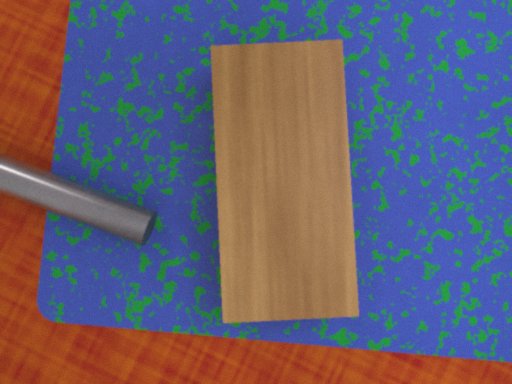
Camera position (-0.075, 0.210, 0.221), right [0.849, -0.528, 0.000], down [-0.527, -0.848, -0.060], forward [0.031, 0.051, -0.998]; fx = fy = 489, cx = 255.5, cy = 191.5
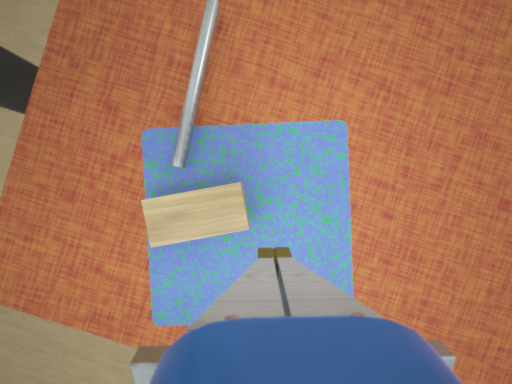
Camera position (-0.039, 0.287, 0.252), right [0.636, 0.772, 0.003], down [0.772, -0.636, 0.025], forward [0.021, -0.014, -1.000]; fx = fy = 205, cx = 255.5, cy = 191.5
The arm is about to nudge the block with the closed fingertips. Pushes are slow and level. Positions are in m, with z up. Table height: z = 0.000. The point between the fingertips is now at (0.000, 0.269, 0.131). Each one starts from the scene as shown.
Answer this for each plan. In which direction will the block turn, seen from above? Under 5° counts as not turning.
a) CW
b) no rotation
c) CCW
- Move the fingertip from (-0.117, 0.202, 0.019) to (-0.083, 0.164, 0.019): c
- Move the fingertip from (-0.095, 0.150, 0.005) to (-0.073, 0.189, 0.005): b
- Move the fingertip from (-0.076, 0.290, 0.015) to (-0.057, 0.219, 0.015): a
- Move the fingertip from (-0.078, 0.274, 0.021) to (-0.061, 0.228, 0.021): a
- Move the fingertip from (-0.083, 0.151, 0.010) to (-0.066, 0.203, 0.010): b
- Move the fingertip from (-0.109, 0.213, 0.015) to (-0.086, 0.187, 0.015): c
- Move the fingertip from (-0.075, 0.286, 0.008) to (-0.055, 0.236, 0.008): a
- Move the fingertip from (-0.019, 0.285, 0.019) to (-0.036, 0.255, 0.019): b
